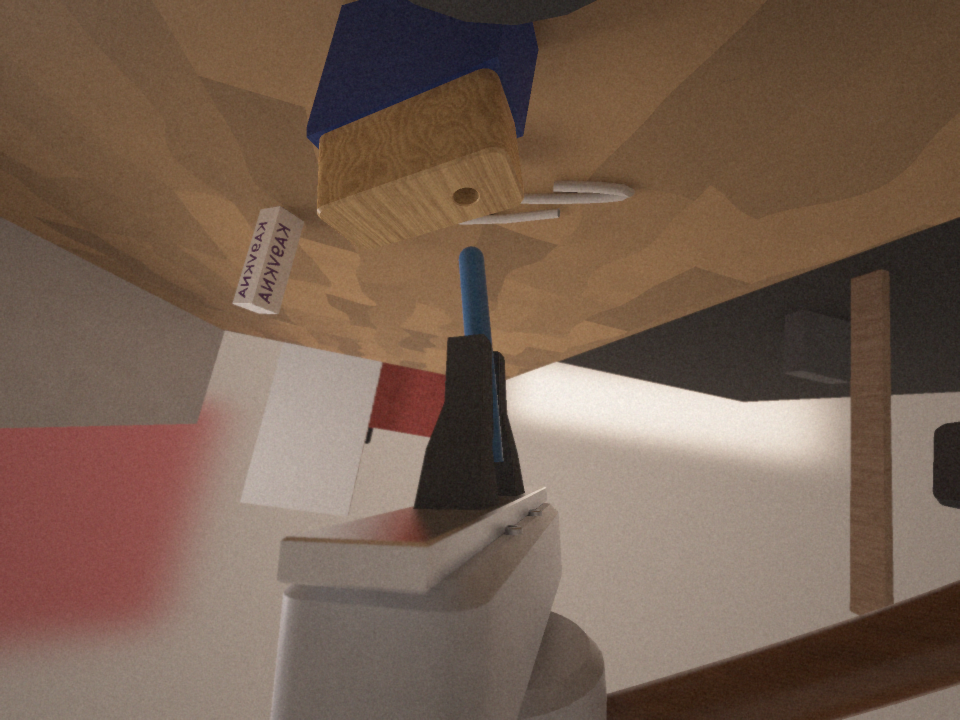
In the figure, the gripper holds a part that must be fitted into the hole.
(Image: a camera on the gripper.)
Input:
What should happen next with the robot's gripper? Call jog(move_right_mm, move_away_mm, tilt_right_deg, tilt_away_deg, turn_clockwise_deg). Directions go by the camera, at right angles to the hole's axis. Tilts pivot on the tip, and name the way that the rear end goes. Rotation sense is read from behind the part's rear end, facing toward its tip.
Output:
jog(0.0, -0.2, 0, 0, 0)

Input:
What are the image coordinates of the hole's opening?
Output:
(466, 197)

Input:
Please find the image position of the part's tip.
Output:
(470, 248)

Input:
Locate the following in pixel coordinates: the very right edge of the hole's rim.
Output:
(478, 196)

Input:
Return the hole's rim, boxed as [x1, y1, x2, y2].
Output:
[453, 188, 478, 205]

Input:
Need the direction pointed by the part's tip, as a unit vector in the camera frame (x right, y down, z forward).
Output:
[-0.08, -0.96, 0.27]

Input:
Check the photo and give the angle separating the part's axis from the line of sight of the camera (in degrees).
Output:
59°

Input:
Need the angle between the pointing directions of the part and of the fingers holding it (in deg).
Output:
4°

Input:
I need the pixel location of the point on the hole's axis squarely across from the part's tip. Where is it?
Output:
(470, 248)

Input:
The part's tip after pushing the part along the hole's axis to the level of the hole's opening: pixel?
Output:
(466, 197)
